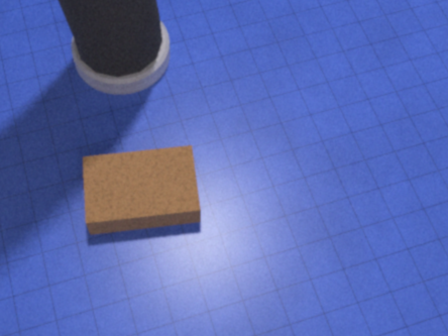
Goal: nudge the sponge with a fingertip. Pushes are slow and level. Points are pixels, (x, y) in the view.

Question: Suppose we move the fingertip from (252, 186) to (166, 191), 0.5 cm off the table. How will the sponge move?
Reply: It slides along with almost no turn.

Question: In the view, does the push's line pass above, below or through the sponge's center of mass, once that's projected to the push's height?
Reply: Through it

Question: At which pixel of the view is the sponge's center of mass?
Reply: (141, 189)

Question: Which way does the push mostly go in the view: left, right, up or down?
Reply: left
